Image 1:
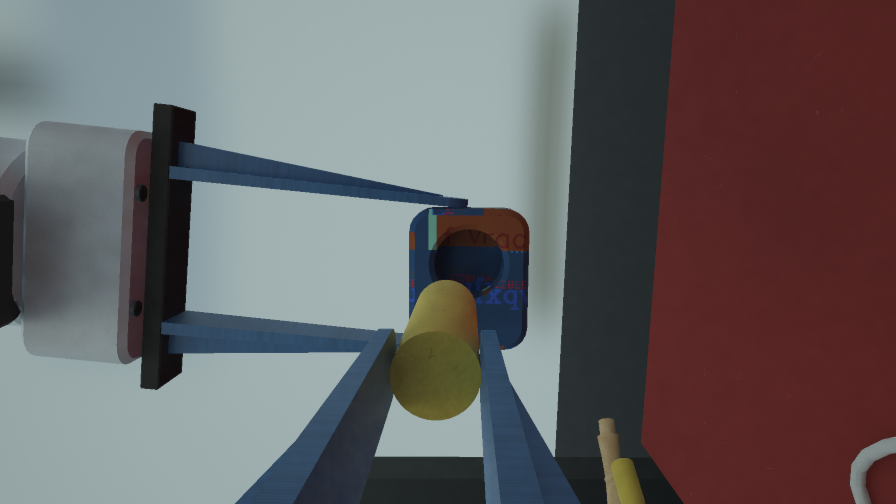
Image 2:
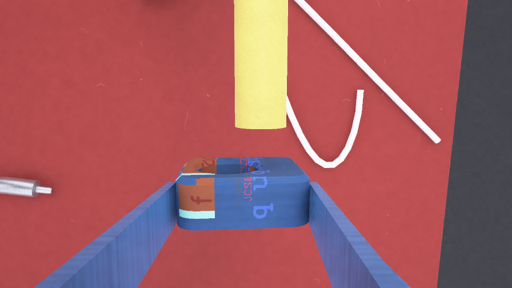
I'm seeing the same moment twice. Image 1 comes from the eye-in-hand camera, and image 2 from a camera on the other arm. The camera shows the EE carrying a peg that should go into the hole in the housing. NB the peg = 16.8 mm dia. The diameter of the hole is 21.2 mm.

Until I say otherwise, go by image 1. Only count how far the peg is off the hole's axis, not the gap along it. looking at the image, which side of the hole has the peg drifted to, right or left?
left
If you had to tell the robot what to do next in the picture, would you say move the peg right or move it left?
I'd say move it right.
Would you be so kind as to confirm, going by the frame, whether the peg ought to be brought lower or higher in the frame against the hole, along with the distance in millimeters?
Higher, 11 mm
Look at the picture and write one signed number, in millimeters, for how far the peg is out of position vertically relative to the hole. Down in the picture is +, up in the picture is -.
+11 mm
